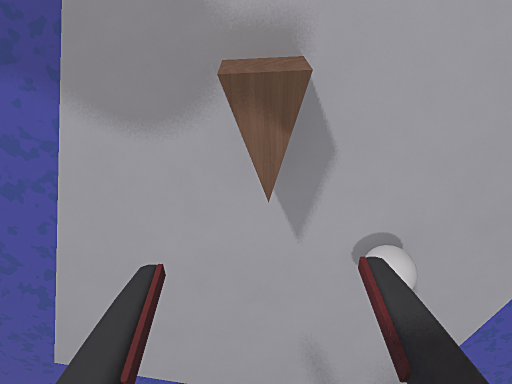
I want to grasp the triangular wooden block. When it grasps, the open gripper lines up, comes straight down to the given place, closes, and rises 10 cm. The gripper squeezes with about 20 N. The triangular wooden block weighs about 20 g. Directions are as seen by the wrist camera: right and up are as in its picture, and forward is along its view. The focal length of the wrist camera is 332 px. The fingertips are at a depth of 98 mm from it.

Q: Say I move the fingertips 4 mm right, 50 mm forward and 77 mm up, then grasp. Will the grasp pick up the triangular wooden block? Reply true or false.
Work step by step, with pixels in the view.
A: Open fingertips: (204, 71) and (332, 65)
Their height above the table: 10 mm
Way in: clear.
The fingers overlap it by 18 mm from their tips.
Width at the pads: 37 mm
Once gripped, the pads press on it about 10° from head-on.
Weight: about 20 g
Center of mass: (265, 111), 18 mm horizontally from the middle of where it's gripped
The pads can hold that.
Answer: true

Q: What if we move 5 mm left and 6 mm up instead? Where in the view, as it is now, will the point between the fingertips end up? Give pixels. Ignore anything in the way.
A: (244, 245)

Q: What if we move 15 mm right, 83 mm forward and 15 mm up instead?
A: (287, 204)

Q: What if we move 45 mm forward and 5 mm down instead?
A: (259, 254)

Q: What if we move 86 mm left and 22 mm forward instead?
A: (21, 252)

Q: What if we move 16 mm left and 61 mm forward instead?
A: (226, 237)

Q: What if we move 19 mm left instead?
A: (196, 265)

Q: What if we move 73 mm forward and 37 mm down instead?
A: (259, 305)

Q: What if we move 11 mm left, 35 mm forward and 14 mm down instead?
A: (232, 280)
